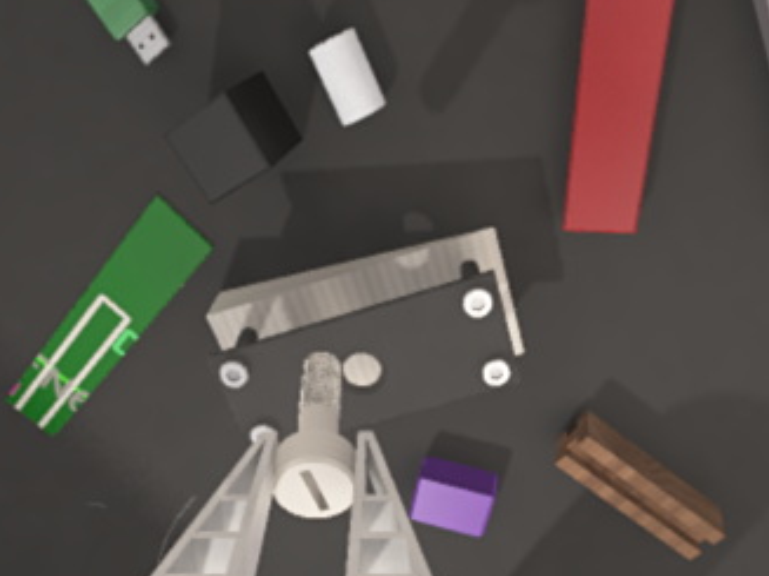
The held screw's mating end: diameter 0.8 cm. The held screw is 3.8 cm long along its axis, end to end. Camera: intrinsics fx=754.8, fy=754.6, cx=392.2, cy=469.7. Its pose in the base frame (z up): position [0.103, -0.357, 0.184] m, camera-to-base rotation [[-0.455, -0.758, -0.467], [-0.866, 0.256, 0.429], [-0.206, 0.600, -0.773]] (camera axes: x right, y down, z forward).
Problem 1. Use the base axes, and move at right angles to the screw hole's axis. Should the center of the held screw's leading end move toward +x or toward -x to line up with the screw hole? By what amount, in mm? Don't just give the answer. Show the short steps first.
Move to the right ≈ 9.1 mm, along [-0.58, -0.79, -0.19]
Move further from the camera ≈ 9.3 mm, along [-0.81, 0.57, 0.09]
x: 9.1 × -0.58 + 9.3 × -0.81 = -12.8 mm
Final answer: -x, 12.8 mm

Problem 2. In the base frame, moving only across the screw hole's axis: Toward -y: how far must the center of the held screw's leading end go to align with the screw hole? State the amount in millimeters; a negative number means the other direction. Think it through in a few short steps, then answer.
Move to the right ≈ 9.1 mm, along [-0.58, -0.79, -0.19]
Move further from the camera ≈ 9.3 mm, along [-0.81, 0.57, 0.09]
y: 9.1 × -0.79 + 9.3 × 0.57 = -1.9 mm
Final answer: +1.9

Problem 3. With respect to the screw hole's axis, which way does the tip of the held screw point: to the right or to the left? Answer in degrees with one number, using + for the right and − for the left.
-3

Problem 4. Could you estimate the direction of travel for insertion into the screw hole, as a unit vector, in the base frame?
[0.04, 0.21, -0.98]

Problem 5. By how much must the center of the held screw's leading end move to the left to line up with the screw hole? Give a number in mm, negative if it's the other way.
-9.1

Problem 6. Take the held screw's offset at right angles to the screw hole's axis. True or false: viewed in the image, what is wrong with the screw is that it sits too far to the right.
False

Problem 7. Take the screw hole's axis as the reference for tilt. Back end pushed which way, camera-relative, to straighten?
Toward the camera.

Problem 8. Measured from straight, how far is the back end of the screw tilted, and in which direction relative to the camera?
8°, away from the camera

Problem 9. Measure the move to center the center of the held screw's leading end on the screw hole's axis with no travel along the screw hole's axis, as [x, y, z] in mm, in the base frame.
[-12.8, -1.9, -0.9]

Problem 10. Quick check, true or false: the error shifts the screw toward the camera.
True
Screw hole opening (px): (361, 372)
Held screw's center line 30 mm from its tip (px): (316, 459)
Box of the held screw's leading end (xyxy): [304, 351, 339, 381]
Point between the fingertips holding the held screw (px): (318, 445)
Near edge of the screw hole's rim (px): (363, 355)
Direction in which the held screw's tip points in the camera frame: [-0.04, -0.68, 0.74]
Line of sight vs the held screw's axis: 35°
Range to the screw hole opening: 18.5 cm
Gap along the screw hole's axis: 18.3 mm
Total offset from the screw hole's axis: 13.0 mm
